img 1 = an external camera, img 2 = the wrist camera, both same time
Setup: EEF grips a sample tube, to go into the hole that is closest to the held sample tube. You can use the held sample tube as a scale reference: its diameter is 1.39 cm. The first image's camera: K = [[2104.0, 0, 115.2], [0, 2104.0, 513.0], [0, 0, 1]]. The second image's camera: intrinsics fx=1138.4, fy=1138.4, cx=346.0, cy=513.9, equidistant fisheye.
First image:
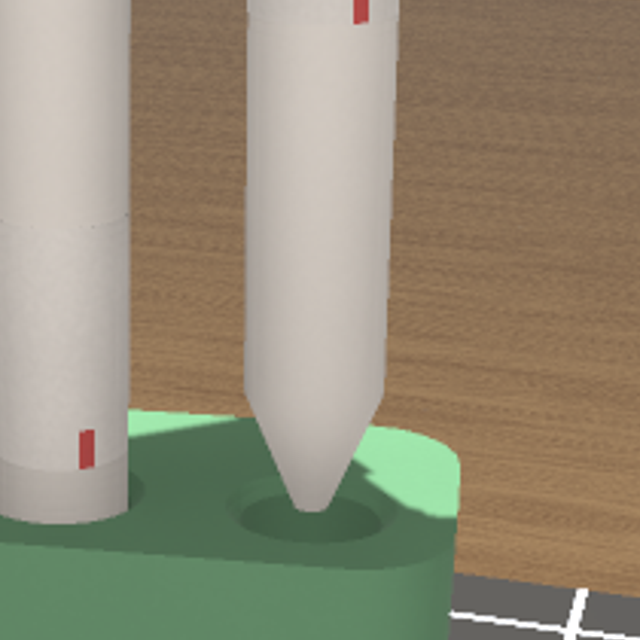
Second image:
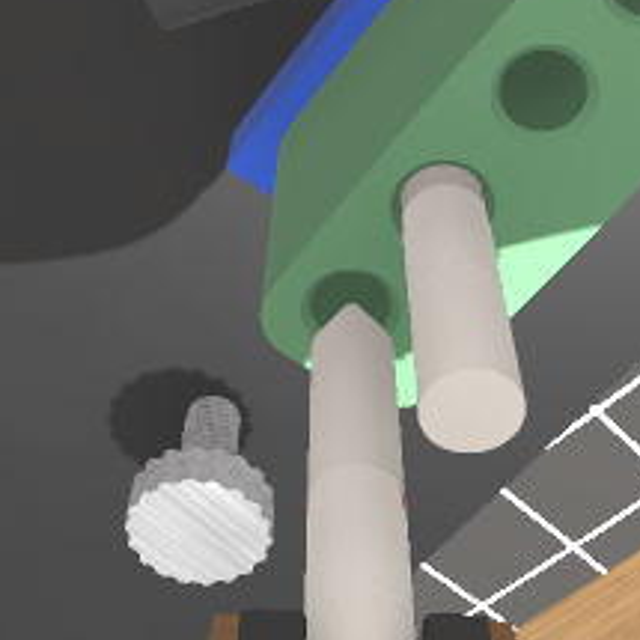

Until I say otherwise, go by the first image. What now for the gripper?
It's lined up and straight, so push it straight in.
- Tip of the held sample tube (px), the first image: [311, 505]
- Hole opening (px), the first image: [311, 507]
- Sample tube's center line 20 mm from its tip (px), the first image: [315, 318]
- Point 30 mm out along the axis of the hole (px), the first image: [323, 221]
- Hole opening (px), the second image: [350, 311]
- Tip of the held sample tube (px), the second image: [351, 311]
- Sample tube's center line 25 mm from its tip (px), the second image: [353, 396]
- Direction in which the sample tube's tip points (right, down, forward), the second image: [-0.01, -0.68, 0.73]
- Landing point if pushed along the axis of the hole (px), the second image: [351, 311]
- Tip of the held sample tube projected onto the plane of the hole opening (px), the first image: [311, 506]
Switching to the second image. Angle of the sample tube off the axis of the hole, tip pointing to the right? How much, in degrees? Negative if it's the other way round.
-1
